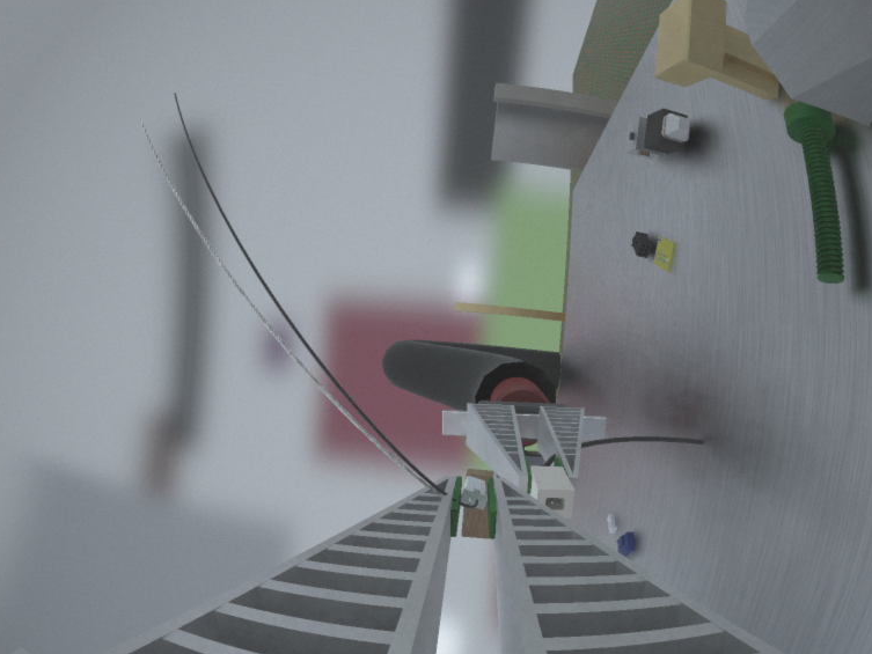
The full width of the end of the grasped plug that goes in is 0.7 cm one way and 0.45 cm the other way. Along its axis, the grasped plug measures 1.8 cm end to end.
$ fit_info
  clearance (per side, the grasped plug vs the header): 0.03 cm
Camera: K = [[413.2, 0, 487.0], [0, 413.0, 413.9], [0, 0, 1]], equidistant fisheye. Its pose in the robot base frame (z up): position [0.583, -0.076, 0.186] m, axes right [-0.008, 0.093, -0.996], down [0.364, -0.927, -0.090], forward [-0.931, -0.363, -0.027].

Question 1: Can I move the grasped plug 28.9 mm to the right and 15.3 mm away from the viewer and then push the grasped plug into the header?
No. Tilt the grasped plug's rear end 3° away from the viewer, pivoting on its tip. Turn it 17° anticlockwise, as seen from its rear end. Then make that move, and push it straight in.
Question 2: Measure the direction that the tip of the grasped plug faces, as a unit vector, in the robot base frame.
[-0.97, -0.23, 0.00]
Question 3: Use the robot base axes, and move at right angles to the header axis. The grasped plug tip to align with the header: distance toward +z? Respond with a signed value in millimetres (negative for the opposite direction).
-31.9
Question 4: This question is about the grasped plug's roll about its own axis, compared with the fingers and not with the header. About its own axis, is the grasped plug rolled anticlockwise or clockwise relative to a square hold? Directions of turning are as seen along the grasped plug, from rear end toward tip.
clockwise
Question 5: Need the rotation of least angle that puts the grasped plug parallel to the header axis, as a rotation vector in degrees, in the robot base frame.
[0, -1, -3]
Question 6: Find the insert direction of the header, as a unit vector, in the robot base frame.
[-0.98, -0.17, -0.01]
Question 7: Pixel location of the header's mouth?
[555, 503]
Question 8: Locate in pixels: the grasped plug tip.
[474, 483]
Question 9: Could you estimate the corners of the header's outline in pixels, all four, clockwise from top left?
[546, 497], [565, 498], [563, 510], [544, 509]
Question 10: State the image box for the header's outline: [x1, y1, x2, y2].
[544, 497, 565, 510]
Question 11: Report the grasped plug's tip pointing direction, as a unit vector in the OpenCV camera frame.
[-0.02, -0.14, 0.99]
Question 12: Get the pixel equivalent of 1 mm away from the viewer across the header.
2.3
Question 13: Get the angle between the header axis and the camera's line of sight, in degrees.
25°
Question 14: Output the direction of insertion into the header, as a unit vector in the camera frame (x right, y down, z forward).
[0.00, -0.20, 0.98]
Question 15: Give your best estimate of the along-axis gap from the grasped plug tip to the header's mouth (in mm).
3.4 mm
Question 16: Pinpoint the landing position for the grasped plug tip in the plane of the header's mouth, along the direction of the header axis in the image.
[475, 480]
